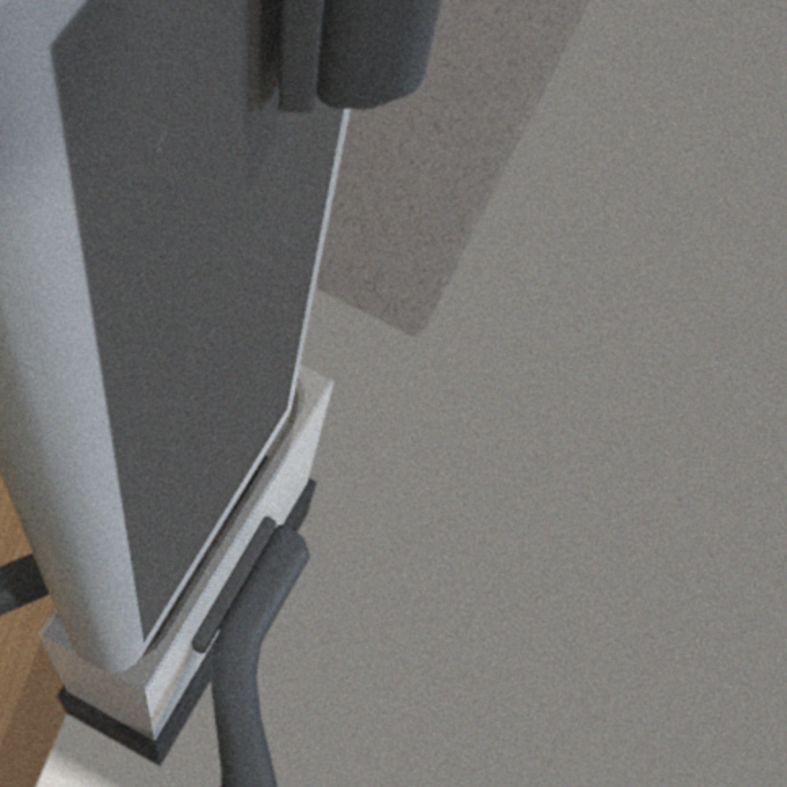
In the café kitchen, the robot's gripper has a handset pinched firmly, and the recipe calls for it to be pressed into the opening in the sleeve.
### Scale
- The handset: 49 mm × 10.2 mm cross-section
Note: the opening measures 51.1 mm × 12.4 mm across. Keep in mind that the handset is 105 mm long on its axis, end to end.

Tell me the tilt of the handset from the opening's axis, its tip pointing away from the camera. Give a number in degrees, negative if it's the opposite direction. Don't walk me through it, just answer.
0
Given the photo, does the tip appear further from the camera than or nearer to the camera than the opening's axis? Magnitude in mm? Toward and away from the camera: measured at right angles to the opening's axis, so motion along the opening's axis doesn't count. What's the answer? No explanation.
Nearer, 6 mm
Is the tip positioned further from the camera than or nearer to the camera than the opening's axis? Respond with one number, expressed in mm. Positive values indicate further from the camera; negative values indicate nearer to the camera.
-6
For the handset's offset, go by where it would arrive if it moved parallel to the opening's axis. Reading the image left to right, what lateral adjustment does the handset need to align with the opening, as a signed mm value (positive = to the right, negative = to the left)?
+1 mm
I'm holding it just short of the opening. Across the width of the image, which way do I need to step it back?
To the right.
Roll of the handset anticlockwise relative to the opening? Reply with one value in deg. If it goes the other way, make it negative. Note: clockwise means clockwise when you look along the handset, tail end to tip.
0
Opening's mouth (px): (192, 499)
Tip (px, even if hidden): (185, 517)
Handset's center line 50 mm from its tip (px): (183, 315)
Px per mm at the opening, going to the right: 6.8
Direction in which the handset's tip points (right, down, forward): [-0.06, 0.30, 0.95]
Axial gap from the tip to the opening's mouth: 7 mm
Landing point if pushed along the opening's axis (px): (185, 534)
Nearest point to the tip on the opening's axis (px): (192, 480)
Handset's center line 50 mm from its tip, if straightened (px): (183, 315)
